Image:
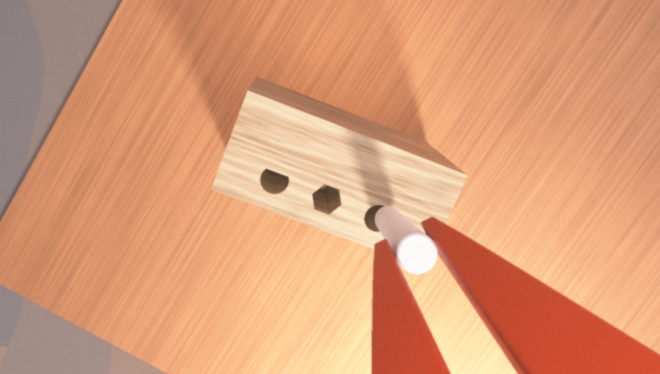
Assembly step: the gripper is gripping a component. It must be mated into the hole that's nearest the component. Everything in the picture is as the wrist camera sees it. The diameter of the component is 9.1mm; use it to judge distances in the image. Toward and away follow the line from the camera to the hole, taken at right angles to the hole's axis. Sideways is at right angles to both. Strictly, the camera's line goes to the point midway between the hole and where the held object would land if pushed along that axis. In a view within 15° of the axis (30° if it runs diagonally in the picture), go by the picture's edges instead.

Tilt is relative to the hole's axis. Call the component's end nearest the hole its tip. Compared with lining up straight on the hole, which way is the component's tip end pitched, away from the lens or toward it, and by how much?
Away from the lens, 11°
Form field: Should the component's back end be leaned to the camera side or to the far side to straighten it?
The back end should be leaned 11° to the far side.
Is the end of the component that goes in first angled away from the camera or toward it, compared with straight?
away
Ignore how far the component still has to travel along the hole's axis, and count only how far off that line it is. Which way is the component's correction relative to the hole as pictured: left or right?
Left
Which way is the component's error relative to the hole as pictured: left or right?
Right
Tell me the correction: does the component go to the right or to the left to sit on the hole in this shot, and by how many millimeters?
To the left, 3 millimeters
